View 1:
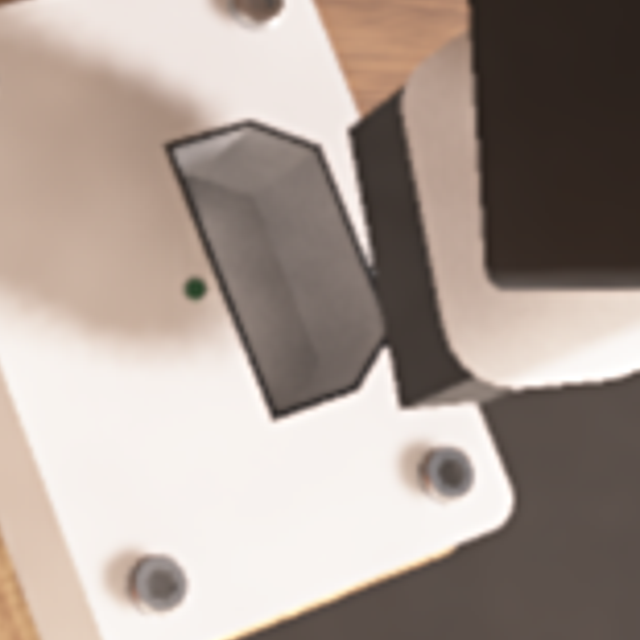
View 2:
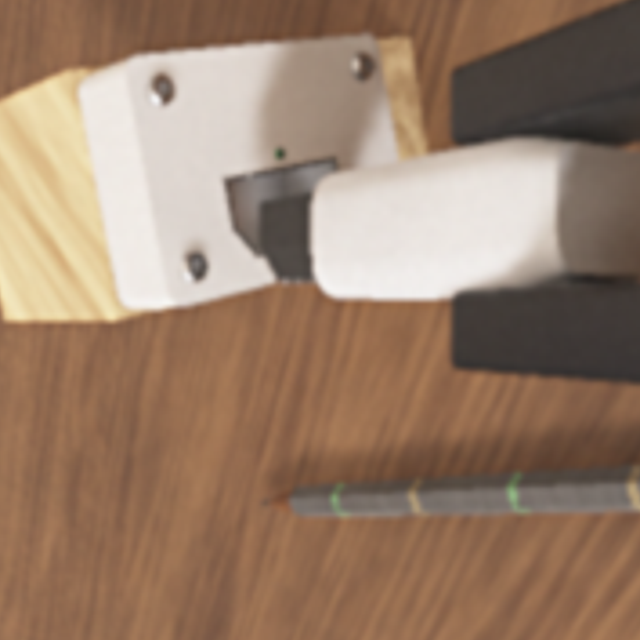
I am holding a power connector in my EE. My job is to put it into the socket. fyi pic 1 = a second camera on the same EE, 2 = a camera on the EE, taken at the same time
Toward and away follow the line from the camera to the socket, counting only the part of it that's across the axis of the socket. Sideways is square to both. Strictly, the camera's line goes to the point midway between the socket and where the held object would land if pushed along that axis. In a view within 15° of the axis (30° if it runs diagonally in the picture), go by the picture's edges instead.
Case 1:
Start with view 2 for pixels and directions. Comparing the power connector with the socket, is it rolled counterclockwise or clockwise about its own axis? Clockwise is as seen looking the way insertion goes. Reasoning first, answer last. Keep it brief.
Across its tip, its midline runs from [315, 206] to [316, 283]
Matched to the socket, that would run from [309, 207] to [322, 282]
So it's rolled about 13° clockwise
Answer: Clockwise

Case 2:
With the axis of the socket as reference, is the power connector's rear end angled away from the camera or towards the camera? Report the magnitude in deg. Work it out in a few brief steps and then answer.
If it were straight, the power connector would be seen about 41° from end-on
It's seen about 41° from end-on
Its rear end leans 41 - 41 = 0°
Answer: 0°

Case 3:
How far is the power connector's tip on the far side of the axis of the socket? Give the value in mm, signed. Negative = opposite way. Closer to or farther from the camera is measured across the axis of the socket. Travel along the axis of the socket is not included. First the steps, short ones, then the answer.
View 2: tip at [316, 245], socket at [288, 208]
View 1: tip at [438, 263], socket at [288, 259]
Let g be the gap along the axis, d the offset away from view 2's camera, and s the offset downward in view 2
s ≈ 6.5 mm
In view 2 it looks 3.4 mm out along the axis: 0.64 g + 0.77 d - 0.02 s = 3.4
In view 1 it looks 6.8 mm across the axis (down is positive): -0.95 d + 0.31 s = 6.8
Solving: g = 11.6 mm, d = -5.0 mm
Answer: -5.0

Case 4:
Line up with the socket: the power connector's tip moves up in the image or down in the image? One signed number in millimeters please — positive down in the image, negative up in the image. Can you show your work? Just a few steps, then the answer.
Tip at [316, 245], socket at [288, 208]
Gap along the axis ≈ 11.7 mm
Pushed straight in, it lands at [269, 249]
Its miss has a component of 39.0 px down in the image
Scale that way ≈ 6.04 px/mm
Offset = 39.0 / 6.04 = 6.5 mm
Answer: -6.5
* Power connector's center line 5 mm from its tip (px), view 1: [468, 246]
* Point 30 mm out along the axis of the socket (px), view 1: [460, 146]
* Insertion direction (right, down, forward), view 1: [-0.31, 0.25, 0.92]
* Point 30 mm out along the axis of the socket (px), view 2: [421, 187]
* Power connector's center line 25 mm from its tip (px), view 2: [436, 231]
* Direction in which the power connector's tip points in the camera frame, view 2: [-0.56, 0.01, 0.83]
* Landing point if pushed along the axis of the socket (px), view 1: [373, 299]
